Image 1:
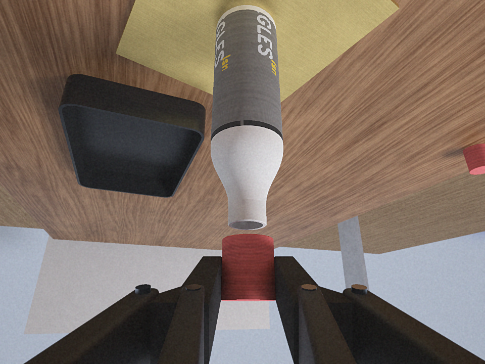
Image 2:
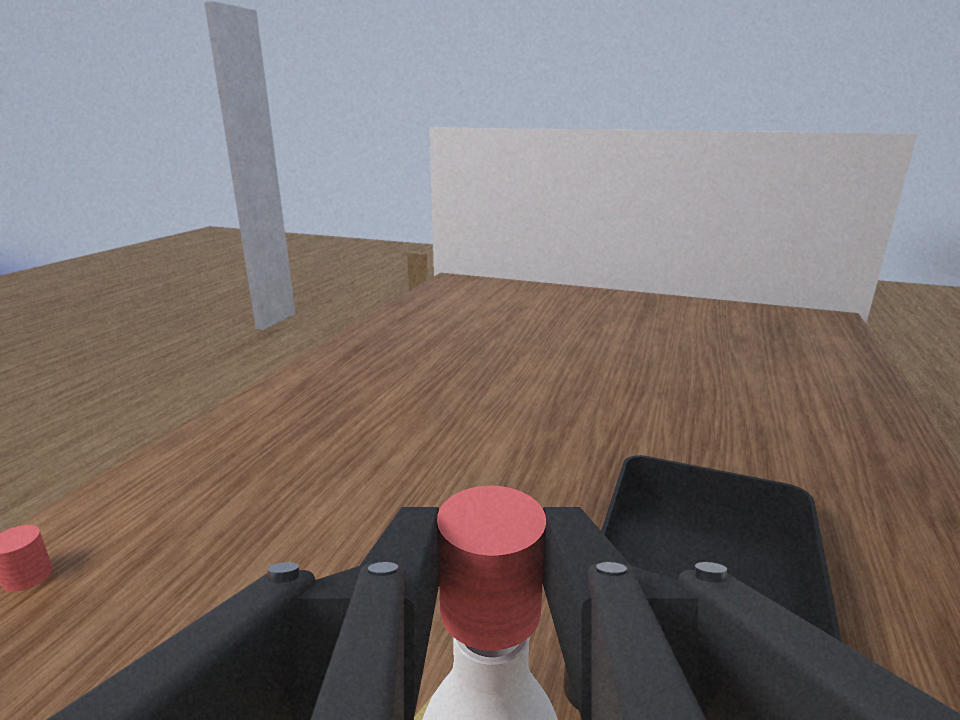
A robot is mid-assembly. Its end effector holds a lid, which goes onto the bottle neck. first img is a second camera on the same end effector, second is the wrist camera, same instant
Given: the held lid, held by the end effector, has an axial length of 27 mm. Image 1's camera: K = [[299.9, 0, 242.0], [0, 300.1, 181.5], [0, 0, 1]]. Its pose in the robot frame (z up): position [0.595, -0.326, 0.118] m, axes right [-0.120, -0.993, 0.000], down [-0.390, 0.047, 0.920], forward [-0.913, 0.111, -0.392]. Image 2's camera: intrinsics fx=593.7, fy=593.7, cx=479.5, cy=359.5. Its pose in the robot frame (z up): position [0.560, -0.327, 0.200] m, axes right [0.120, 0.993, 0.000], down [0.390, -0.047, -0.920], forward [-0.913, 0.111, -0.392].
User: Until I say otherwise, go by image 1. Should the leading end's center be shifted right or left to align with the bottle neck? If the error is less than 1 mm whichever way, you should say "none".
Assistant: none

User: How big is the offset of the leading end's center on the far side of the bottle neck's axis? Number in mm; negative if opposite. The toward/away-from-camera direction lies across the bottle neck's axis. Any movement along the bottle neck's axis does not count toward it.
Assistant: 0.3
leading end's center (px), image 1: (247,239)
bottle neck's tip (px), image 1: (247,225)
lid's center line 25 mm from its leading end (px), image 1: (248,295)
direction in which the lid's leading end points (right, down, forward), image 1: [0.00, -0.92, 0.39]
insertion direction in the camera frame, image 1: [0.00, -0.92, 0.39]
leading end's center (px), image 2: (490,608)
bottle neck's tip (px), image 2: (491,630)
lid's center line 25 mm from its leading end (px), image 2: (491,525)
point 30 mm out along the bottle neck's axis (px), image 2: (492,533)
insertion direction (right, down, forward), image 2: [0.00, 0.92, 0.39]
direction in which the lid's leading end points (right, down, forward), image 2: [0.00, 0.92, 0.39]
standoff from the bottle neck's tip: 6.9 mm
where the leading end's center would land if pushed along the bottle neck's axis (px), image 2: (490,629)
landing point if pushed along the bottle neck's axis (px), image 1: (247,225)

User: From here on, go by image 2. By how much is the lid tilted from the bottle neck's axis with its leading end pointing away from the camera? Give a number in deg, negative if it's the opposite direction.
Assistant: 0
